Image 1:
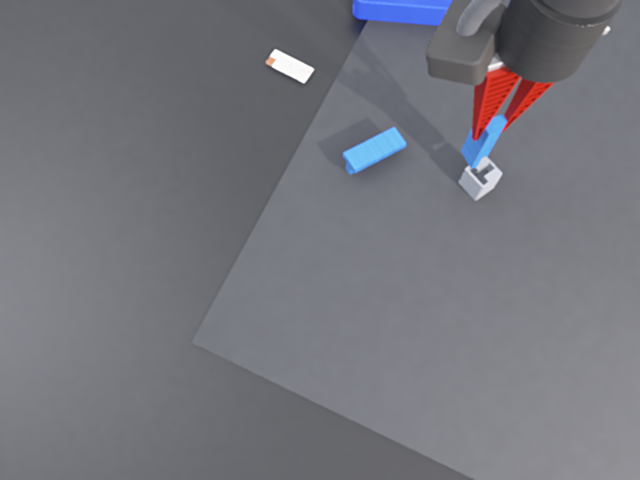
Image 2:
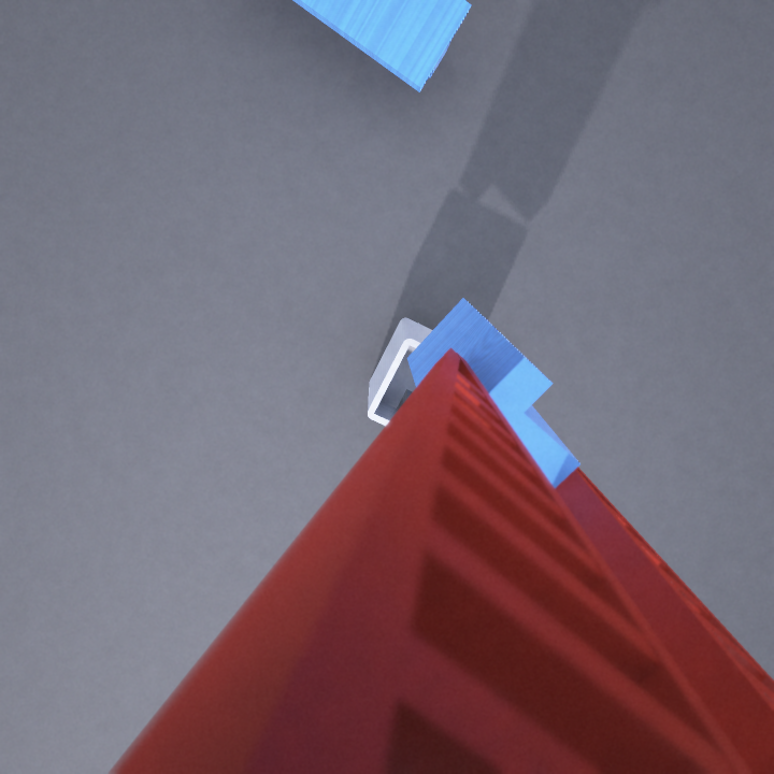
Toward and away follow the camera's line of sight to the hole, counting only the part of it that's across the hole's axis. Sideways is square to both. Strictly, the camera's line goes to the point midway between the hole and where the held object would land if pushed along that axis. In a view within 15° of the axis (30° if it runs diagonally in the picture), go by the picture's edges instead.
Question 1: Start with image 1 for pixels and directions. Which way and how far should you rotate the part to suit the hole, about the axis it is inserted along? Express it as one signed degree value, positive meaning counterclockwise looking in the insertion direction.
+16°
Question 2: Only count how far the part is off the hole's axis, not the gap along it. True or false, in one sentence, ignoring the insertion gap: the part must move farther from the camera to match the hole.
False, it must not move farther from the camera.
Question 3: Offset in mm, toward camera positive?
-8.3 mm
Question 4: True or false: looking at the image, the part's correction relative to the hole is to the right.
True
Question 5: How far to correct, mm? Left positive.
-13.4 mm
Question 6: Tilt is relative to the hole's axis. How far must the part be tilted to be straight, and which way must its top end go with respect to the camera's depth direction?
2 degrees, top end toward the camera
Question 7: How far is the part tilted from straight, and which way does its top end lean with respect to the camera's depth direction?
2 degrees, top end away from the camera
